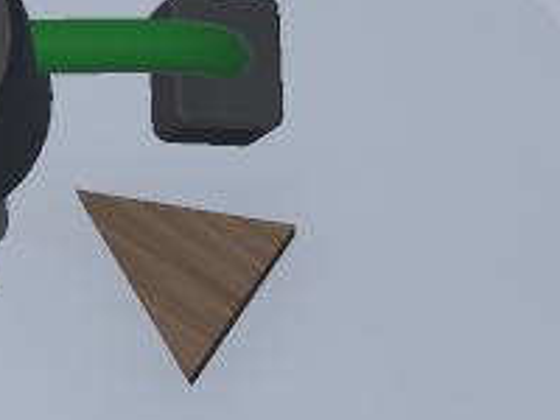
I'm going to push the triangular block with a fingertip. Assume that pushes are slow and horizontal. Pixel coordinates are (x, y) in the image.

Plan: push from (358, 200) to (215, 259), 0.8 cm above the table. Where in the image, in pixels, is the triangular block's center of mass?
(187, 269)

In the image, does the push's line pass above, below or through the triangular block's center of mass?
Through it

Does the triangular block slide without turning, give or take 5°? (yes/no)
yes
